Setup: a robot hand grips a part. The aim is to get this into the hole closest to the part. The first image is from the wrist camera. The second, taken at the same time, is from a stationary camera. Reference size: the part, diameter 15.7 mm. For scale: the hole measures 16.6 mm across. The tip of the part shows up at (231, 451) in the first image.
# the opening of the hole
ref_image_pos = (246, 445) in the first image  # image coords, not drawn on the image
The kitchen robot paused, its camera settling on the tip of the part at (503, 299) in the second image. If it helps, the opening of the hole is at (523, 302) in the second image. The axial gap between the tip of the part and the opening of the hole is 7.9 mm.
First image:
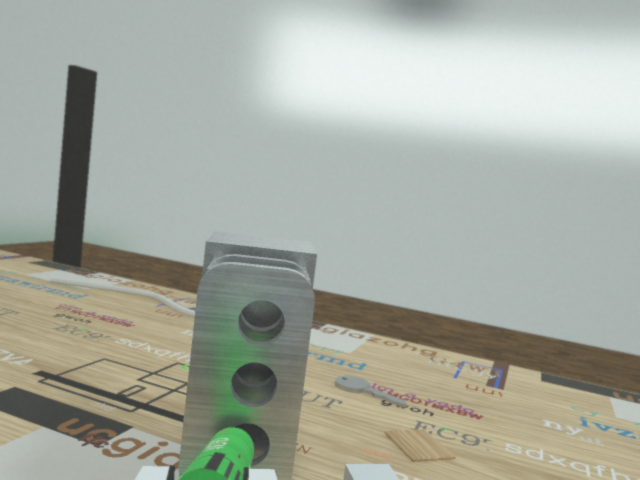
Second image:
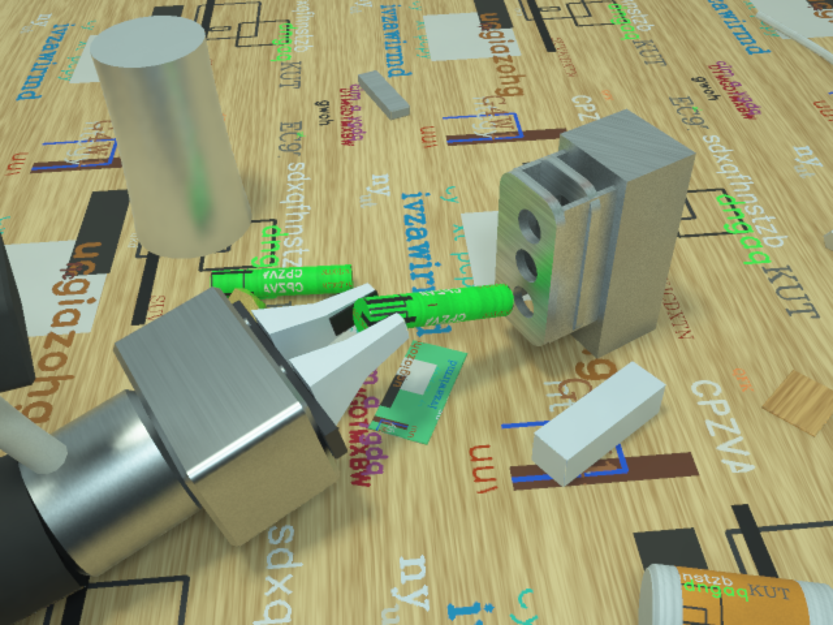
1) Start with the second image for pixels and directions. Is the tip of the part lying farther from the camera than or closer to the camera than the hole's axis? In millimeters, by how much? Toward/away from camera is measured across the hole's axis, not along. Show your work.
The second image: tip at (503, 299), hole at (523, 302)
The first image: tip at (231, 451), hole at (246, 445)
Let g be the gap along the axis, d the offset away from the second image's camera, and s the offset downward in the second image
s ≈ -4.9 mm
In the second image it looks 8.1 mm out along the axis: 0.88 g + 0.47 d = 8.1
In the first image it looks -5.1 mm across the axis (right is positive): -0.67 d + 0.74 s = -5.1
Solving: g = 8.0 mm, d = 2.2 mm
=> 2.2 mm farther
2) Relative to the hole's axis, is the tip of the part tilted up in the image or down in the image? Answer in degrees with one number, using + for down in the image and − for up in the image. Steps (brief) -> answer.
Tip at (503, 299)
50 mm back along its center line: (414, 310)
If it were straight, that would be at (413, 340)
The difference has a component of 26.9 px up in the image
At about 2.22 px/mm, that's 26.9 / 2.22 = 12.1 mm
Its tail end leans asin(12.1 / 50) = 14° that way, so its tip points down in the image
=> 14
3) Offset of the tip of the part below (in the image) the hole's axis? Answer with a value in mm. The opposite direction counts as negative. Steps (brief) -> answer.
Tip at (503, 299), hole at (523, 302)
Gap along the axis ≈ 7.9 mm
Pushed straight in, it lands at (517, 293)
Its miss has a component of 10.2 px up in the image
Scale that way ≈ 2.09 px/mm
Offset = 10.2 / 2.09 = 4.9 mm
=> -4.9
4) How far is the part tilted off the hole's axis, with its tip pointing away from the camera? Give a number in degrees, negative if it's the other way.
12
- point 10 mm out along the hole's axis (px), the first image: (245, 459)
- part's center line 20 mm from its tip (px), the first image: (226, 461)
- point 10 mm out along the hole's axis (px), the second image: (506, 309)
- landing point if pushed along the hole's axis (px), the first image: (232, 440)
